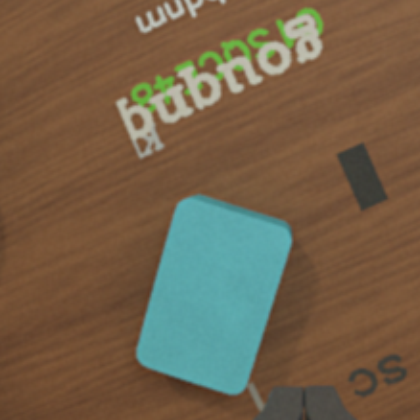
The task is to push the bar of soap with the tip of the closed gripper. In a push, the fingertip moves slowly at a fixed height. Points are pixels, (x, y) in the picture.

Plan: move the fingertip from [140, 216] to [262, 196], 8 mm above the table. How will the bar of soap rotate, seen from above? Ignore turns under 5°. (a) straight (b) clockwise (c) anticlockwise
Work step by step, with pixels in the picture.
In the picture, it goes mostly right.
The center of mass is at [214, 293].
The push's line passes above the center of mass.
Pushing right, above the center of mass, turns it clockwise.
Answer: b
